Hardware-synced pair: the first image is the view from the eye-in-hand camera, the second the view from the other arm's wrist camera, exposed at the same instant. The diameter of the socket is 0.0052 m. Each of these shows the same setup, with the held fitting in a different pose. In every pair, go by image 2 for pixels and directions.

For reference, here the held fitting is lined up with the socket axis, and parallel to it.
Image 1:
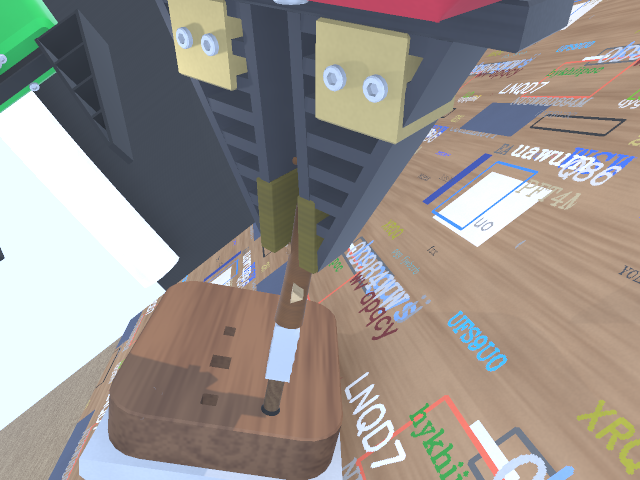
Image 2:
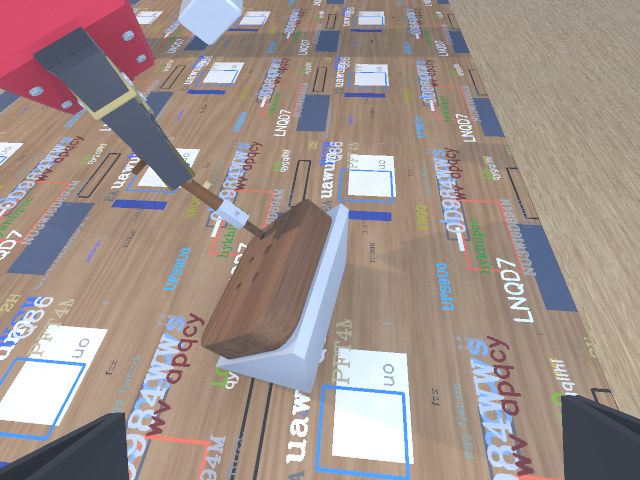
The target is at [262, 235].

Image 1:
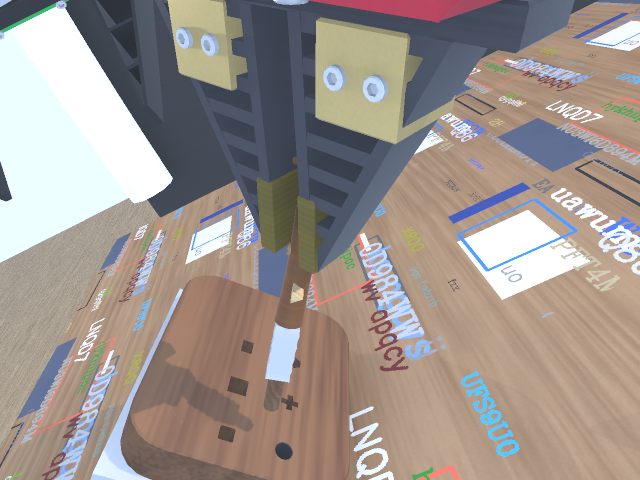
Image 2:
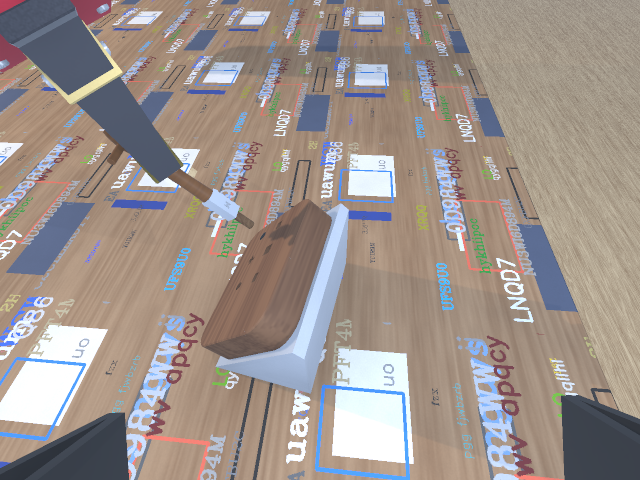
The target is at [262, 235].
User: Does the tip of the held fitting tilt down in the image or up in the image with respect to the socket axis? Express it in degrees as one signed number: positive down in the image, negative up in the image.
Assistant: -1
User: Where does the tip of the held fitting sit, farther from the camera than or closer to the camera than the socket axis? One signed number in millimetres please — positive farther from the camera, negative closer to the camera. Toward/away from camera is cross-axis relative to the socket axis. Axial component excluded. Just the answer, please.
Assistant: -10
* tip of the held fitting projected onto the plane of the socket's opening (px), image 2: [267, 236]
